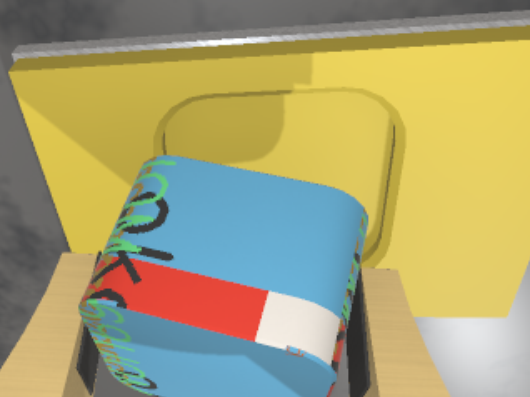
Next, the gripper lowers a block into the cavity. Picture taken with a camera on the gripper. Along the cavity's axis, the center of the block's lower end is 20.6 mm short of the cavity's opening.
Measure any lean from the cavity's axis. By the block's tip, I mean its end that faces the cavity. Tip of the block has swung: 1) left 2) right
2
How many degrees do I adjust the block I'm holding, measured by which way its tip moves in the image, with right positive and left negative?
-11°
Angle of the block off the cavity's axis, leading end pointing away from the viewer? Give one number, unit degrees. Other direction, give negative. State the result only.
-16
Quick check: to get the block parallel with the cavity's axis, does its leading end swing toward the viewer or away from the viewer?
Away
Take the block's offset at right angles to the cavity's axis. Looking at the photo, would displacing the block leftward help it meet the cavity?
No
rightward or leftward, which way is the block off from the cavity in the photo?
leftward
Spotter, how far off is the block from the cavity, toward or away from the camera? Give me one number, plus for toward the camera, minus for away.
+4.8 mm
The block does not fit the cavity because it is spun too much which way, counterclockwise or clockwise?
clockwise
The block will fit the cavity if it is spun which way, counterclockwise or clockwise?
counterclockwise
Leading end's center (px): (248, 238)
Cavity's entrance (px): (276, 200)
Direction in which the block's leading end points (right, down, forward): [0.29, -0.84, 0.45]
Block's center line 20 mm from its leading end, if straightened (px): (243, 305)
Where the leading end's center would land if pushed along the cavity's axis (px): (253, 183)
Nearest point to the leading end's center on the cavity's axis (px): (274, 256)
